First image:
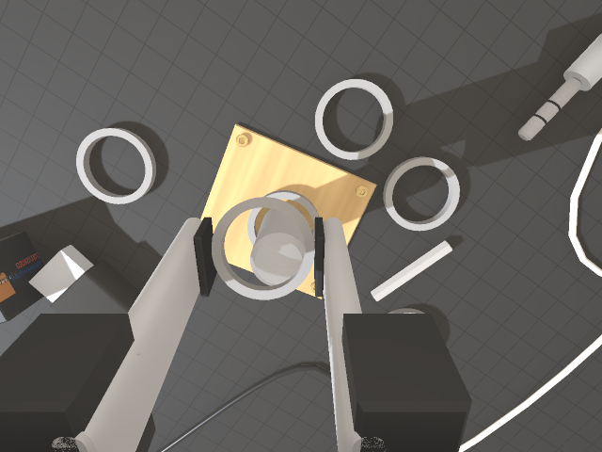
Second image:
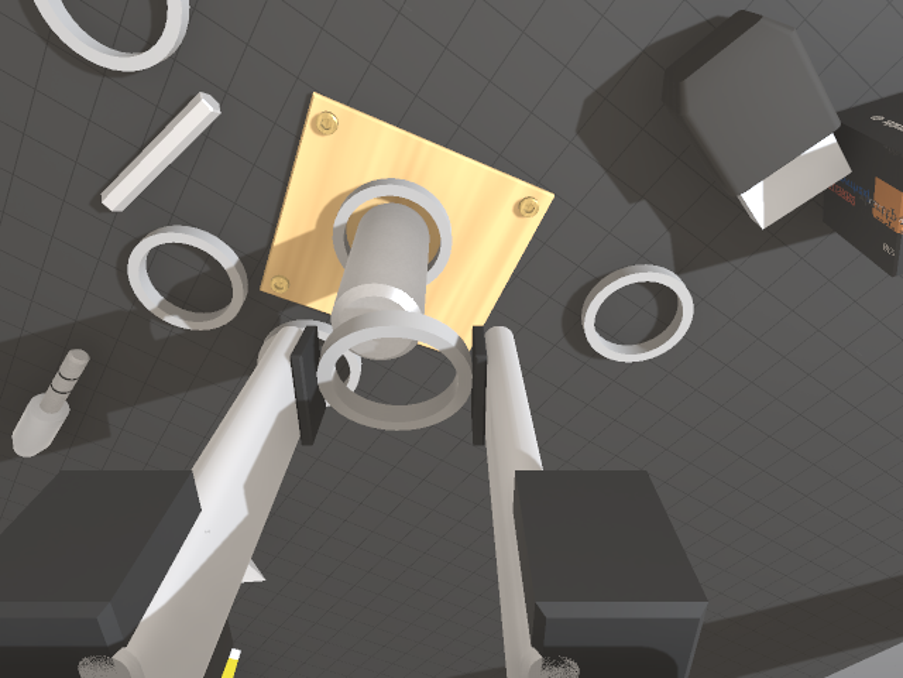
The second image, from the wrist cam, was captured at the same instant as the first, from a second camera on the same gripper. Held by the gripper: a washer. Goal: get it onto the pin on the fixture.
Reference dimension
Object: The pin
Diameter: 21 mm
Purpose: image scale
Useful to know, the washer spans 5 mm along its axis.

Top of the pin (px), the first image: (278, 262)
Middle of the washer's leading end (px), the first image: (264, 246)
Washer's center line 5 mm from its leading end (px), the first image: (263, 249)
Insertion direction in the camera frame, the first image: [0.00, -0.27, 0.96]
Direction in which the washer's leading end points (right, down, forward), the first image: [0.02, -0.13, 0.99]
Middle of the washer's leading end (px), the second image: (396, 365)
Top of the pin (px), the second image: (376, 328)
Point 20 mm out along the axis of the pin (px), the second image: (365, 386)
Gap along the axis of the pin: 4 mm
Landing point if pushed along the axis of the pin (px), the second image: (397, 354)
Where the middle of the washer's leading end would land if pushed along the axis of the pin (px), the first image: (265, 242)

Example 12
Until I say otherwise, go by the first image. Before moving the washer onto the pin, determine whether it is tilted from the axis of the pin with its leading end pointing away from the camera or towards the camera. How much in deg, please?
8° away

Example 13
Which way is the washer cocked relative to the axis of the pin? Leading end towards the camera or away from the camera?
Away

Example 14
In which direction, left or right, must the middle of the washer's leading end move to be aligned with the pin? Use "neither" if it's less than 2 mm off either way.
Right

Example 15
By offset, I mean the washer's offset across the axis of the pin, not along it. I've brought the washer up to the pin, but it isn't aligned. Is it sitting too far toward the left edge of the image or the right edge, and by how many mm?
The left edge, 6 mm

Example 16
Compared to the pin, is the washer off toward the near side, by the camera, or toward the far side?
Toward the near side, 6 mm.

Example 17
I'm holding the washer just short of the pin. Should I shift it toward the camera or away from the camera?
I should shift it away from the camera.

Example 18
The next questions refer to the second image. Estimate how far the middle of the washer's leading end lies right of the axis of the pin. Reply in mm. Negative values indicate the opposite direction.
6

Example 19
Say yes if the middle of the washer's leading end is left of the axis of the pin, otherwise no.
No
